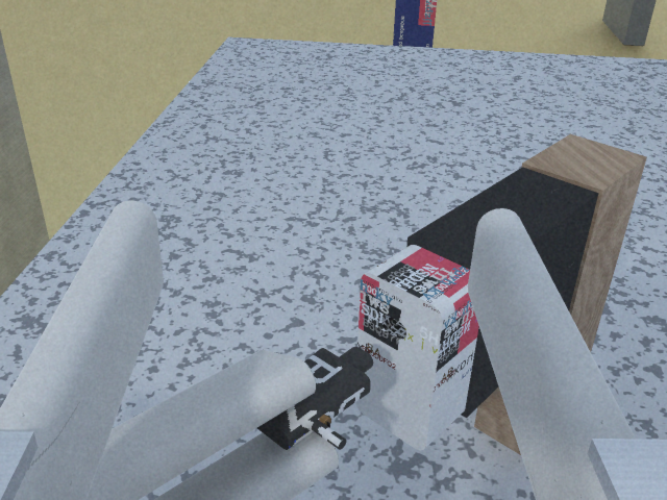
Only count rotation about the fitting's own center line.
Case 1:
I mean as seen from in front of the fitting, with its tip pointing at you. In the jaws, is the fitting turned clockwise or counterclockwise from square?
Counterclockwise
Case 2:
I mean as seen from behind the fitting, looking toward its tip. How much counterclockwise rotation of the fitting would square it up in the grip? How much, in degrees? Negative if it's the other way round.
25
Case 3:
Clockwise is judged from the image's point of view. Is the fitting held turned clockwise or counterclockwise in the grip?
Clockwise
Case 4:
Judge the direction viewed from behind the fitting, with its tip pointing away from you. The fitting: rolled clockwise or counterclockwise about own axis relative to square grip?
Clockwise
